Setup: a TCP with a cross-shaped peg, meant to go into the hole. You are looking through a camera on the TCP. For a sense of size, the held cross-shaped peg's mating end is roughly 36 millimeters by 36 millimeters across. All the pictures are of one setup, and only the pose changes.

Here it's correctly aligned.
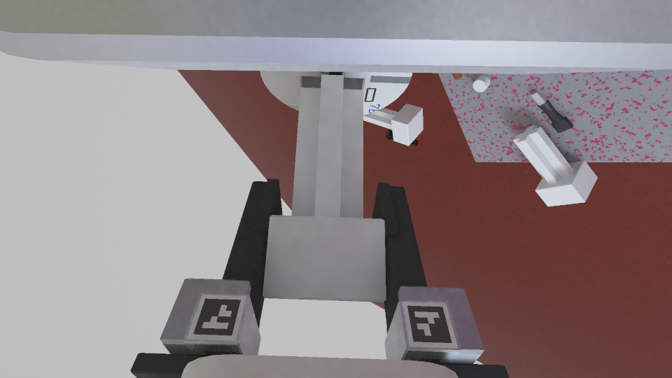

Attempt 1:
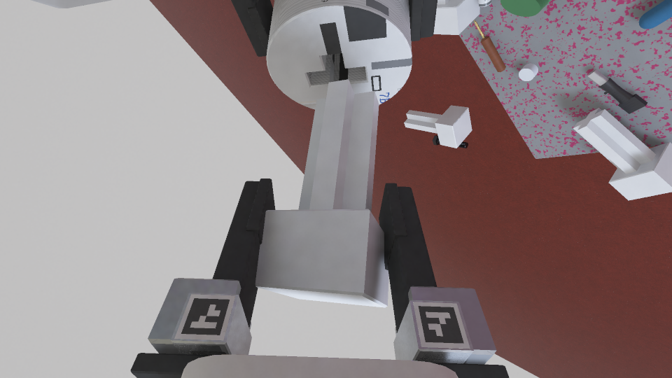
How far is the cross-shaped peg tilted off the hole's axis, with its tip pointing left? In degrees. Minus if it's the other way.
-4

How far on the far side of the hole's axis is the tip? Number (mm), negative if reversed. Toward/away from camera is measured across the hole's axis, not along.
1.0

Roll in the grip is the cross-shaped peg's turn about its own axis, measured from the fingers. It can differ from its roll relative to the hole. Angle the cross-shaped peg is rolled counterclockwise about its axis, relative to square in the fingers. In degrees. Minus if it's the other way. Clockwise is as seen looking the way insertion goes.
21

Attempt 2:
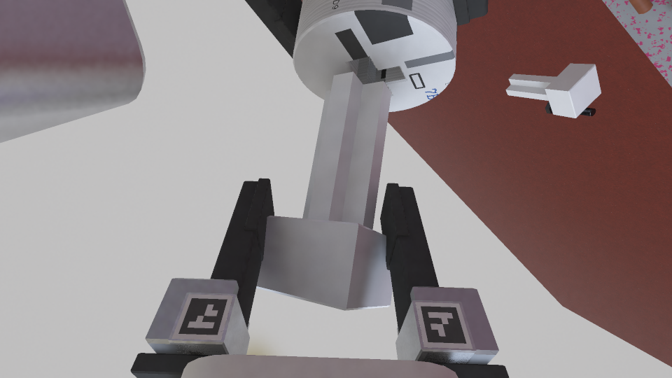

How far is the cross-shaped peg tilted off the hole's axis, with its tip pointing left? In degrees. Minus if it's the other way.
-2

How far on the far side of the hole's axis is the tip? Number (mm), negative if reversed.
2.7

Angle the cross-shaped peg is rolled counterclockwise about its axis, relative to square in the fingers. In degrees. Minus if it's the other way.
31

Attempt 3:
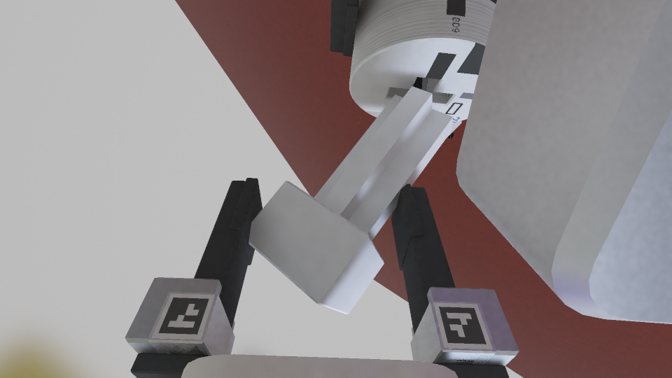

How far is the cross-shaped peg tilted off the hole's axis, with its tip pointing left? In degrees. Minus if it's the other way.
-30

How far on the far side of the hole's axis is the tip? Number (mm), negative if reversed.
-3.6

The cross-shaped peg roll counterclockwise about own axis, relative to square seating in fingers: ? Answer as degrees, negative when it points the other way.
22

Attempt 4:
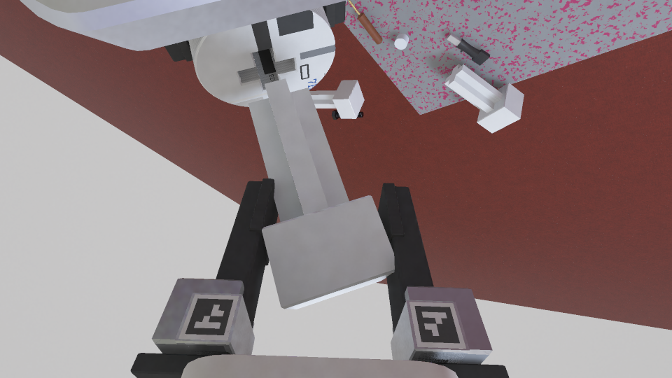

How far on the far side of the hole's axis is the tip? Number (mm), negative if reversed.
-6.3

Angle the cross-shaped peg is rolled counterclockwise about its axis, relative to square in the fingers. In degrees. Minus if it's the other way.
1

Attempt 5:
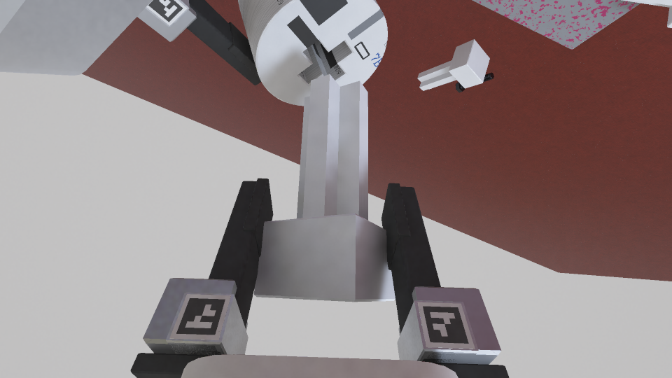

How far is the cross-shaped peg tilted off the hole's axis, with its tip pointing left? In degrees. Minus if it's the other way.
-21

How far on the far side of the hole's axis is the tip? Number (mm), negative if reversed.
-8.6

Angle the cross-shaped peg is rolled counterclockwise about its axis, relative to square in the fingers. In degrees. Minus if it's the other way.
30
